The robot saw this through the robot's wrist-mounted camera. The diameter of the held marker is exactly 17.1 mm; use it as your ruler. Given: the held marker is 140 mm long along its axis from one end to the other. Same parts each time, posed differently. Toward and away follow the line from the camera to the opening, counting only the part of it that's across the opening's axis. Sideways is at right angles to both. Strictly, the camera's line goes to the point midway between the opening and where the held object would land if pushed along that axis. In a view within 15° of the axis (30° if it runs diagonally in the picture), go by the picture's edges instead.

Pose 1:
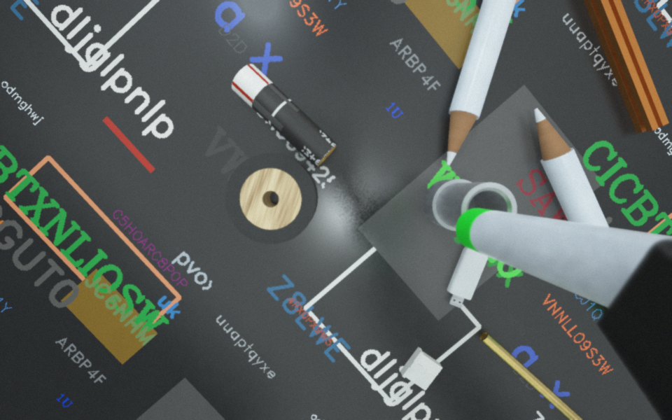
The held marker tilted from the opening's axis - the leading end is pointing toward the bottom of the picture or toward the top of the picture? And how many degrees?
Down, 1°

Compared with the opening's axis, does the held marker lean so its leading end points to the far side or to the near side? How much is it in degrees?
Near side, 3°

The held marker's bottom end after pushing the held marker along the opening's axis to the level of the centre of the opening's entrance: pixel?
[464, 225]

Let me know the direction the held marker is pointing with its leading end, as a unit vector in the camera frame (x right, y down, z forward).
[-0.05, -0.08, 1.00]

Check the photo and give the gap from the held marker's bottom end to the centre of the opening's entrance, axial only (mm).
11.1 mm

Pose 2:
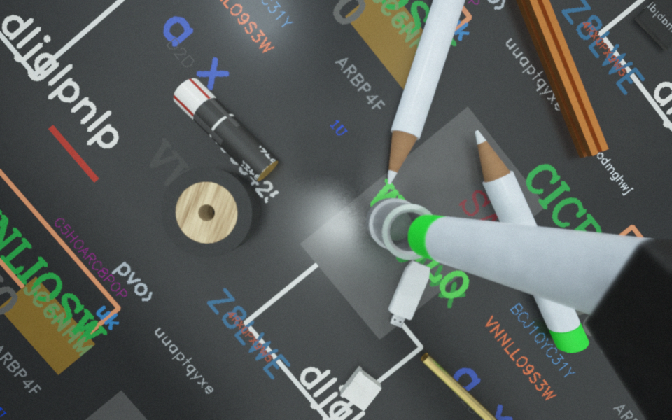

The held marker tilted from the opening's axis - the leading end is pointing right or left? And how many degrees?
Left, 15°

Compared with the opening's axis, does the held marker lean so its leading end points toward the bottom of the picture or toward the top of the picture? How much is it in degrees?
0°

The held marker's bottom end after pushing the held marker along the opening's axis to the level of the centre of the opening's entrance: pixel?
[417, 231]

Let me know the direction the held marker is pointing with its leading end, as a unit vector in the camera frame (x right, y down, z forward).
[-0.27, -0.04, 0.96]

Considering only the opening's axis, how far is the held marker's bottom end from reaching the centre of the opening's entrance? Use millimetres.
Hard to tell from nearly end-on: probably 5 to 21 mm. A side view would help.

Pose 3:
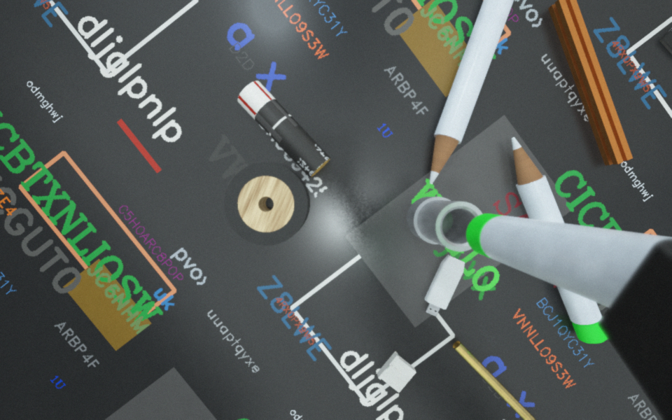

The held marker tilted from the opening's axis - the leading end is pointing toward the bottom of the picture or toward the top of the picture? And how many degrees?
0°

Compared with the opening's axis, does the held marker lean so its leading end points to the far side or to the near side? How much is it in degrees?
0°

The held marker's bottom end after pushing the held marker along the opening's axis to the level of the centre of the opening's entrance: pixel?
[460, 227]

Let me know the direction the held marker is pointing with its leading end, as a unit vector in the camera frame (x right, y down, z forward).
[0.00, -0.05, 1.00]

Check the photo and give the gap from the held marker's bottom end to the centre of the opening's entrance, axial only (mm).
27.2 mm

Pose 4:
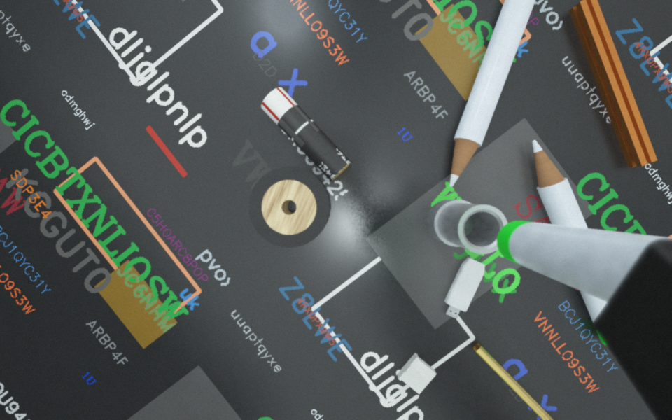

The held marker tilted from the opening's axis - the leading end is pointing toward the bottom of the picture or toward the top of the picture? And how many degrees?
0°

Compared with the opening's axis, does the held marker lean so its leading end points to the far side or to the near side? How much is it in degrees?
Far side, 6°

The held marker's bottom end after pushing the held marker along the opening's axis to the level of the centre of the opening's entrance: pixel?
[486, 233]

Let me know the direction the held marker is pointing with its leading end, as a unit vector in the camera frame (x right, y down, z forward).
[0.13, -0.02, 0.99]

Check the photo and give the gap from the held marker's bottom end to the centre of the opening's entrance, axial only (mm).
29.5 mm

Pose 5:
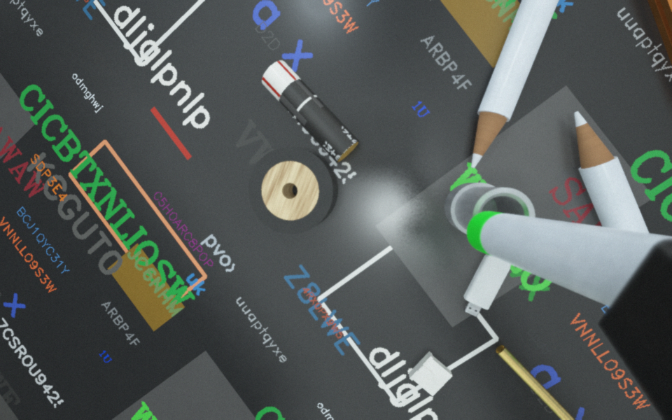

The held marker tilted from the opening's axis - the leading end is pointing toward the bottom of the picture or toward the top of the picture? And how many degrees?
Down, 4°

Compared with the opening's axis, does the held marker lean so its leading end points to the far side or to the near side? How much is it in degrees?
Near side, 7°

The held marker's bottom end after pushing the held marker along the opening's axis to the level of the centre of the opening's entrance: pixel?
[482, 229]

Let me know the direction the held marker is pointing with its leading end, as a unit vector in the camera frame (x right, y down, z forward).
[0.00, -0.06, 1.00]

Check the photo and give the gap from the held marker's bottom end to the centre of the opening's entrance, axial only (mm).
5.4 mm

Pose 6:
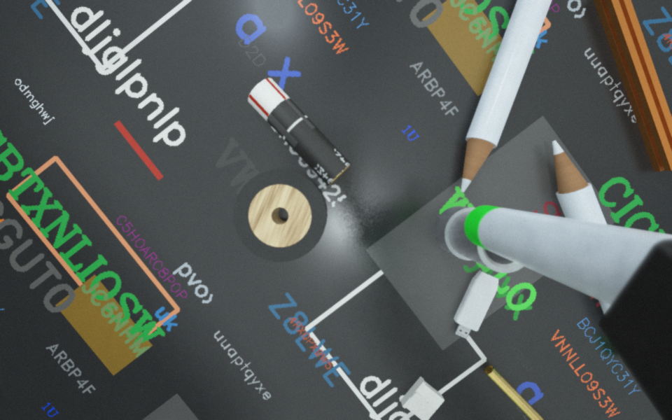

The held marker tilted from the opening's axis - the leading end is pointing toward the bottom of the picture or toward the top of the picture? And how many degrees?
Up, 2°

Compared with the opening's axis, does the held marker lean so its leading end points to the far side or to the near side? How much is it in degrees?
Near side, 1°

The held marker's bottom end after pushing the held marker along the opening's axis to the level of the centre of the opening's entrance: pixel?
[477, 224]

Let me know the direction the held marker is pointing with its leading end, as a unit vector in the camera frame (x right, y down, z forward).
[-0.01, -0.09, 1.00]

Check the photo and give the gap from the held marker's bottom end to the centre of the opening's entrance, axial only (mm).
5.8 mm

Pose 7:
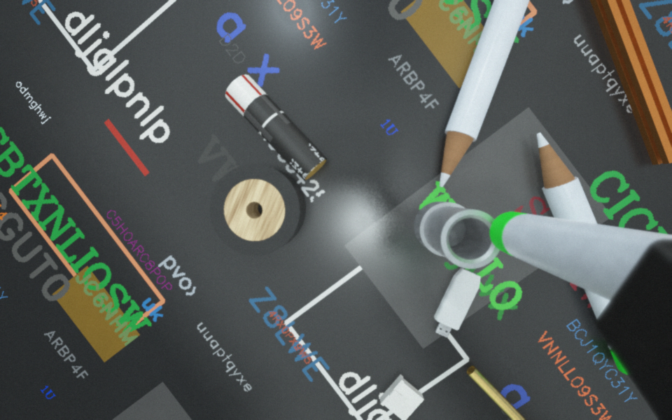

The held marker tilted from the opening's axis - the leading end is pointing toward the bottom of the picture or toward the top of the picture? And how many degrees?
Up, 1°

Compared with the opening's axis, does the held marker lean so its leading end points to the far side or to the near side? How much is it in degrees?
Far side, 2°

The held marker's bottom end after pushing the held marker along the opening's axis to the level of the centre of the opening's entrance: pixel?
[509, 231]

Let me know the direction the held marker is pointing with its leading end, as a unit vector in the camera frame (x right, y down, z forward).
[0.10, -0.06, 0.99]

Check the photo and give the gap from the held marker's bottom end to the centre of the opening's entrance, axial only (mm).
0.8 mm

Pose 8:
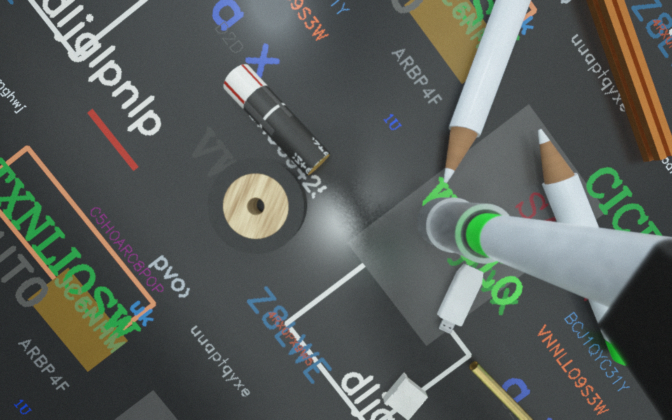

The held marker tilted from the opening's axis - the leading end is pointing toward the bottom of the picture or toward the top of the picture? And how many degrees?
0°

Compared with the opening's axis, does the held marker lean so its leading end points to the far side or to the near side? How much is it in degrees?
0°

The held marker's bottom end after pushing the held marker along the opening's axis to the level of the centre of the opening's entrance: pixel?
[485, 233]

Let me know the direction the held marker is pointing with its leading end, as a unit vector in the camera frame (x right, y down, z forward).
[0.00, -0.05, 1.00]

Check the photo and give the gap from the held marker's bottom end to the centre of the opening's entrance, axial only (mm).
0.5 mm
